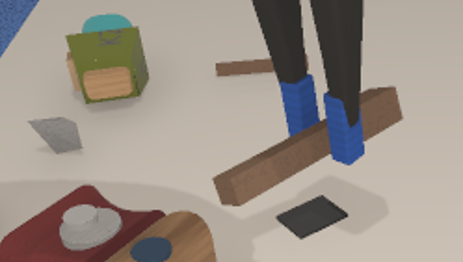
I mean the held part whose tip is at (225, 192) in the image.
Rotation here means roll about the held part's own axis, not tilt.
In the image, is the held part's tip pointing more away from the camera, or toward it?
toward

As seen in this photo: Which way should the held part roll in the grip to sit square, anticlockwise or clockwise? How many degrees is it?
clockwise, 18°
